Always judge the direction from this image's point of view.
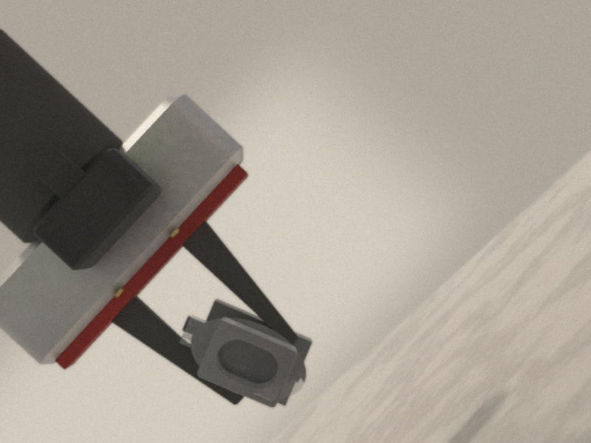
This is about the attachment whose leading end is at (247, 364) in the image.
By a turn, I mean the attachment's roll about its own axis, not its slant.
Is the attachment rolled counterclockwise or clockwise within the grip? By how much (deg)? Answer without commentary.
Counterclockwise, 20°
